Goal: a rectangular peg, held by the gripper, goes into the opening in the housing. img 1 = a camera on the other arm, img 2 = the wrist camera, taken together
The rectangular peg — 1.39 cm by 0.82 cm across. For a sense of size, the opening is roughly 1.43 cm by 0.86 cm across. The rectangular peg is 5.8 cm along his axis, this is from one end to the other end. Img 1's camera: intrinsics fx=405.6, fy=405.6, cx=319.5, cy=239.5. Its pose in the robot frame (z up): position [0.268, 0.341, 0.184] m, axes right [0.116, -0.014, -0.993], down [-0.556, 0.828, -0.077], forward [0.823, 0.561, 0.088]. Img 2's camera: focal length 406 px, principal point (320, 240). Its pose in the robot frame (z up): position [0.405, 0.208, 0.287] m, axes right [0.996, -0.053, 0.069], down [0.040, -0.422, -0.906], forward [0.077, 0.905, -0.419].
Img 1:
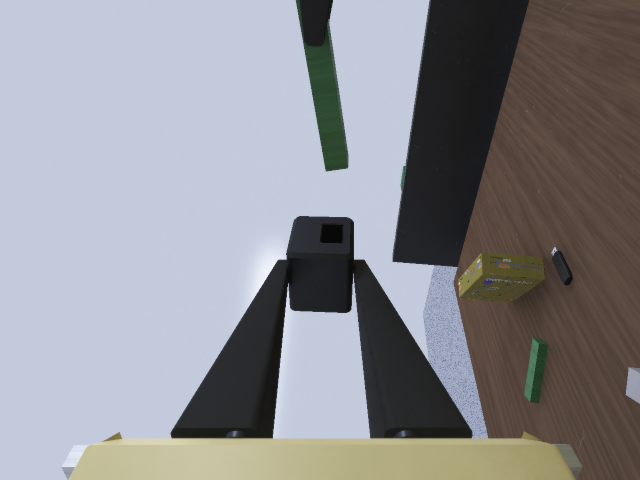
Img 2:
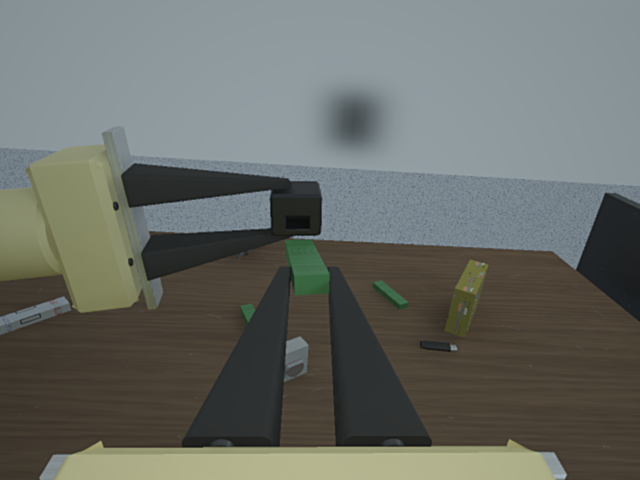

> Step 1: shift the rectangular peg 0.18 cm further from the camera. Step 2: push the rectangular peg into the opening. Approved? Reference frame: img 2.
No. That move goes the wrong way. Tilt the rectangular peg's rear end 5 degrees to the left and 10 degrees further from the camera, pivoting on its tip. Move the rectangular peg 0.18 cm nearer to the camera. Then slide it straight in.
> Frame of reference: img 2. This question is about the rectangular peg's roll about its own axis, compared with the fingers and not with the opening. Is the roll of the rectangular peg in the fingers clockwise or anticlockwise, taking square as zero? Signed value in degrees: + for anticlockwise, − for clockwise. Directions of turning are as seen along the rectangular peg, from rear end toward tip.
1
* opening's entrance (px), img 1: (332, 232)
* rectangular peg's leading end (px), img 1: (337, 163)
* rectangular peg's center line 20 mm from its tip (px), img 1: (328, 109)
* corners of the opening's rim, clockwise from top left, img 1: (322, 223), (342, 223), (342, 242), (320, 242)
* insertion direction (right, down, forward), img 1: [0.01, 0.83, 0.56]
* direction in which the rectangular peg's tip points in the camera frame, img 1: [0.17, 0.87, 0.47]
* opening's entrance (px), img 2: (297, 222)
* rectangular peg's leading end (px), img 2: (298, 247)
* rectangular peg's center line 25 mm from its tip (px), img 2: (303, 260)
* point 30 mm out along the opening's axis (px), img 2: (298, 243)
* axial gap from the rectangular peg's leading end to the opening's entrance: 3.08 cm
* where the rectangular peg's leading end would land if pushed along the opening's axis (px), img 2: (297, 225)
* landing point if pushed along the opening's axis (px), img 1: (336, 232)
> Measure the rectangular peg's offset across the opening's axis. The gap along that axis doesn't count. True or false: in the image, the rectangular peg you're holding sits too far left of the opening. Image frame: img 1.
False
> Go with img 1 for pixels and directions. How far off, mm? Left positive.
-1.8 mm
